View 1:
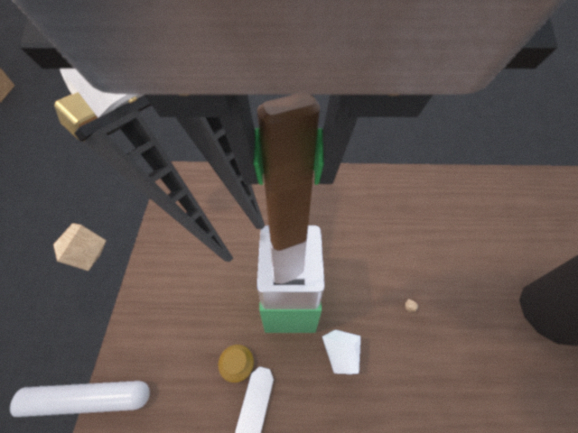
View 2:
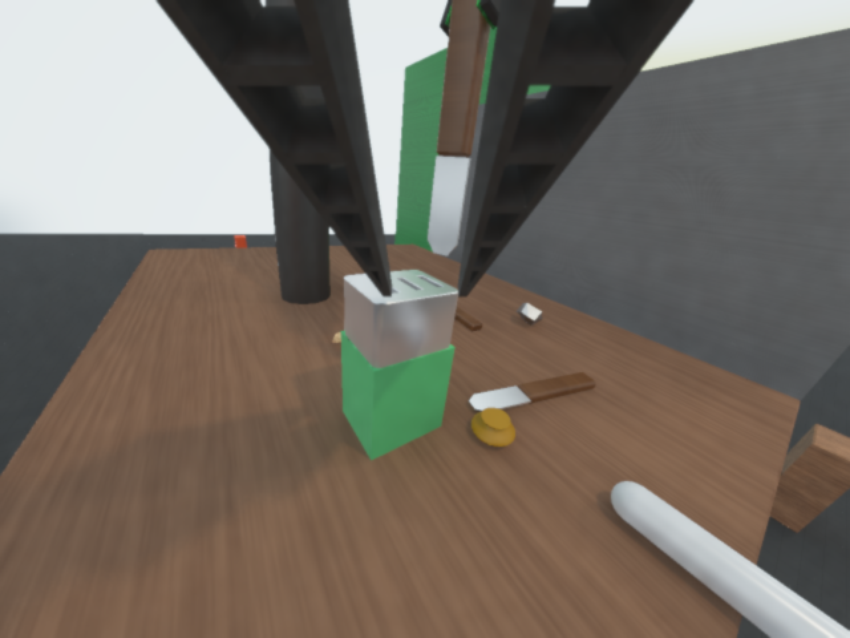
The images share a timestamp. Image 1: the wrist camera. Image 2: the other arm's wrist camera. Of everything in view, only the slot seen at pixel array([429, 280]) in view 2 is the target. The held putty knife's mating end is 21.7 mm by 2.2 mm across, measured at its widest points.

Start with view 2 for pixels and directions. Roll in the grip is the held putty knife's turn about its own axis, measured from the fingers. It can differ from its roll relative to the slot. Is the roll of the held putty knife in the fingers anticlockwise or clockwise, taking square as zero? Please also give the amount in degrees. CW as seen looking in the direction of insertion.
anticlockwise, 22°
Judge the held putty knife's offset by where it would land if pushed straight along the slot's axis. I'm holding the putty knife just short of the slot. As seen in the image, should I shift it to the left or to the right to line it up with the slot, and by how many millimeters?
To the left, 5.3 mm
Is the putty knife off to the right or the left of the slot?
It's off to the right.
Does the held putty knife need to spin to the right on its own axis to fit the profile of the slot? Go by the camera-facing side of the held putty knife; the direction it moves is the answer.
no
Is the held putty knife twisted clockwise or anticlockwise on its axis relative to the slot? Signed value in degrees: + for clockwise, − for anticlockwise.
-22
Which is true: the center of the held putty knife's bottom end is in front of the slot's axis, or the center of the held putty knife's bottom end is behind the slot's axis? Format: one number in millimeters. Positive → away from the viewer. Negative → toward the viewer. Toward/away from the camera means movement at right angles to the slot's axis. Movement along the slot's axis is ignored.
+3.9
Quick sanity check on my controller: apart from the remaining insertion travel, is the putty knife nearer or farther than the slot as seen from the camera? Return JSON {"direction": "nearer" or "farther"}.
{"direction": "farther"}
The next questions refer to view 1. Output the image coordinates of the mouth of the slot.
(289, 281)
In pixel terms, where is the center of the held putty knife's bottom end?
(288, 280)
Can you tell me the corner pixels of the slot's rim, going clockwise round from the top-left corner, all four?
(273, 278), (304, 278), (305, 284), (273, 284)
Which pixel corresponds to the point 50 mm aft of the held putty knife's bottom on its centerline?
(288, 246)
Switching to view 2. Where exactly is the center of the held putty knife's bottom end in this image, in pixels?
(440, 254)
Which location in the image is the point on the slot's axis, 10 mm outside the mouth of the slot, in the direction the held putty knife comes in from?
(431, 266)
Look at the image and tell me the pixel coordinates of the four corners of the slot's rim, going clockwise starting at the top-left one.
(416, 276), (422, 275), (443, 286), (437, 287)
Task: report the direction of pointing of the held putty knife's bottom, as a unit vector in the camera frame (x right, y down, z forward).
[-0.10, 0.90, 0.43]
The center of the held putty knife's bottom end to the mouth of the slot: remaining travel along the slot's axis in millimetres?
18.0 mm
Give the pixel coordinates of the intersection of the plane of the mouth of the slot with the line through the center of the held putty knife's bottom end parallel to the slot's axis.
(437, 280)
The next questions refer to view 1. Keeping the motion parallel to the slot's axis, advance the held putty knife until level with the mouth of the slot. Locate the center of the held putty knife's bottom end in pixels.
(288, 289)
